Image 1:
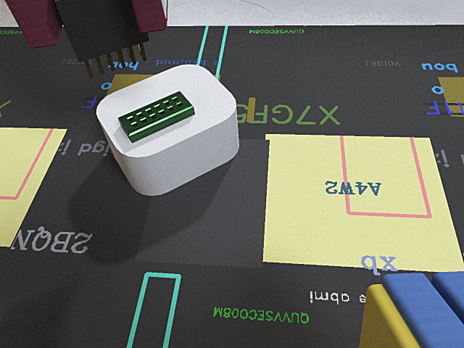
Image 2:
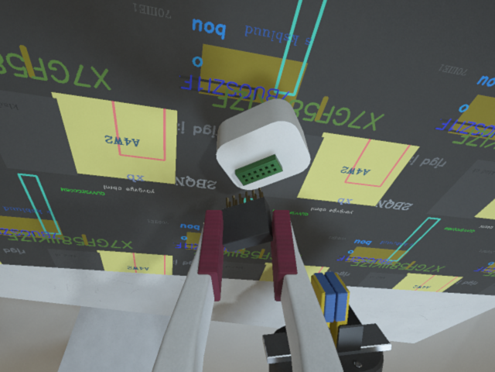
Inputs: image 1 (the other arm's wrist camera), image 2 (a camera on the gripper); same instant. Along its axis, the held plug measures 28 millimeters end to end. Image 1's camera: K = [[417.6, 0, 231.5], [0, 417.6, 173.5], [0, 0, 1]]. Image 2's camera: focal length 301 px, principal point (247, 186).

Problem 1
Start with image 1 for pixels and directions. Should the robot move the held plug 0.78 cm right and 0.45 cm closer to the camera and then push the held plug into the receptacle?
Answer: No. Tilt the held plug's rear end 3° farther from the camera, pivoting on its leading end. Twist it 5° counterclockwise, as seen from its rear end. Then make that move, and guide it straight in.

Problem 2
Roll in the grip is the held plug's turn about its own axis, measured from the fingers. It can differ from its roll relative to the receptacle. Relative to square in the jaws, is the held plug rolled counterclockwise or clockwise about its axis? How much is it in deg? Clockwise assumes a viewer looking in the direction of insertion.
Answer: Counterclockwise, 21°
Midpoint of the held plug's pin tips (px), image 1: (117, 65)
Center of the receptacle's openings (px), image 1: (155, 111)
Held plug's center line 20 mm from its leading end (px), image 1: (100, 8)
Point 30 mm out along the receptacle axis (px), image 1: (134, 35)
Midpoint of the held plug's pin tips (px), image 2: (244, 195)
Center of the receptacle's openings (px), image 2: (259, 173)
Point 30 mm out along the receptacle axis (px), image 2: (262, 215)
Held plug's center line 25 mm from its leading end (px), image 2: (248, 237)
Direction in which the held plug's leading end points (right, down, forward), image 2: [-0.07, -0.75, 0.66]
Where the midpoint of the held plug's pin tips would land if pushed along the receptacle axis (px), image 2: (243, 170)
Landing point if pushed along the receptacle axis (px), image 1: (131, 109)
